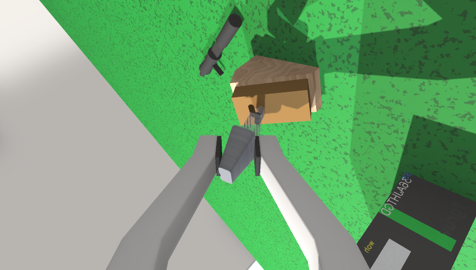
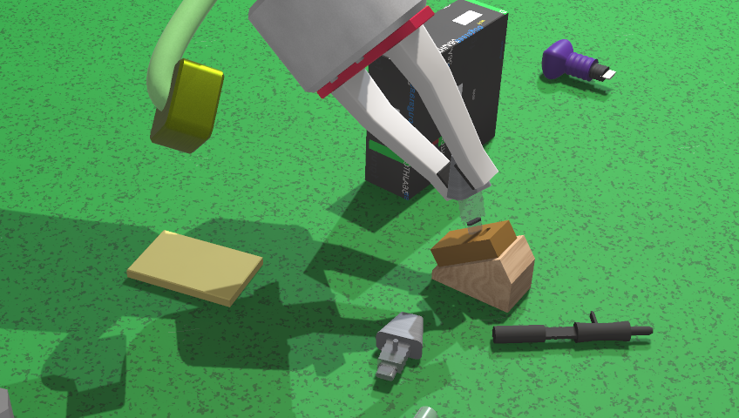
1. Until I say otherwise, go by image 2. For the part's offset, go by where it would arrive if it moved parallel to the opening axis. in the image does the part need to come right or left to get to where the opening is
right
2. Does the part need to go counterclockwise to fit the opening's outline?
Yes
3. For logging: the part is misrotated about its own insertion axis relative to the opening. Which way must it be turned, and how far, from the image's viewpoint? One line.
counterclockwise 14 degrees
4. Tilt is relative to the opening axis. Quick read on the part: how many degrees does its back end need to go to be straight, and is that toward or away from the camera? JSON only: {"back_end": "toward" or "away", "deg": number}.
{"back_end": "away", "deg": 7}
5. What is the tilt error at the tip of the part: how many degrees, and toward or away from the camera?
7° away from the camera
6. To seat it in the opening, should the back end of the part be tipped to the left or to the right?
left
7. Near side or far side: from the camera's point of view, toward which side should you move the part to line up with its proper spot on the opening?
Near side
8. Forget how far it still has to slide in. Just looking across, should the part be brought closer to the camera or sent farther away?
closer
